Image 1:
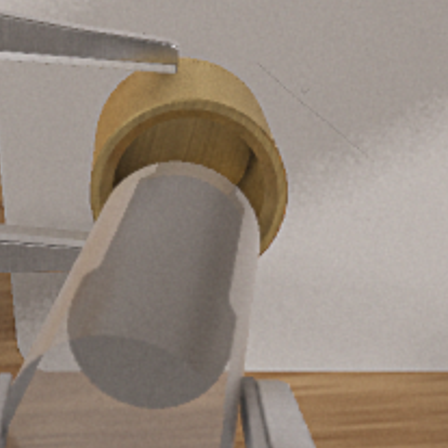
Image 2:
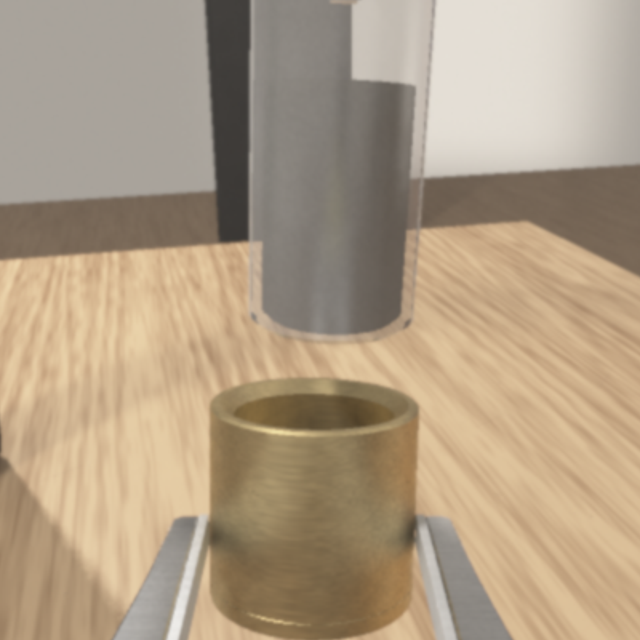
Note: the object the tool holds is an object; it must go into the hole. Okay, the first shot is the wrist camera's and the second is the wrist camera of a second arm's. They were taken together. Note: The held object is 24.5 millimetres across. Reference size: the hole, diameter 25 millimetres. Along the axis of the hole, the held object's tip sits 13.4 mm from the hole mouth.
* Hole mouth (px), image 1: [188, 195]
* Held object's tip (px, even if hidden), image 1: [179, 236]
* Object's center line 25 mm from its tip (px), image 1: [158, 304]
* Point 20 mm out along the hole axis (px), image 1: [195, 239]
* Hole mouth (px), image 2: [314, 401]
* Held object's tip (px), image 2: [330, 319]
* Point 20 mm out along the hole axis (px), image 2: [316, 272]
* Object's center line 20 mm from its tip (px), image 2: [336, 185]
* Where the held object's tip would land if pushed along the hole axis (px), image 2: [328, 405]
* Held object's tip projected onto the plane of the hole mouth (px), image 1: [176, 207]

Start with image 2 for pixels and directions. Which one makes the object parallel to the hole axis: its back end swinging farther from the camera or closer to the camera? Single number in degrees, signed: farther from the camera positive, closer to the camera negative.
8

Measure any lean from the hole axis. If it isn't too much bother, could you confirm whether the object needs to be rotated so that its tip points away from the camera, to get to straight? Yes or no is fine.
No

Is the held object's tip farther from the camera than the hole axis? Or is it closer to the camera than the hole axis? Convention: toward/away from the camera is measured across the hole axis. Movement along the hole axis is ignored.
Closer

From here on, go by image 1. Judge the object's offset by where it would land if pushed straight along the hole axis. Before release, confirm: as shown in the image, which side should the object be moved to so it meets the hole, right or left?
Right

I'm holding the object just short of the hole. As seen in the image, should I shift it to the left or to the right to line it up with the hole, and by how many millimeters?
To the right, 2.3 mm
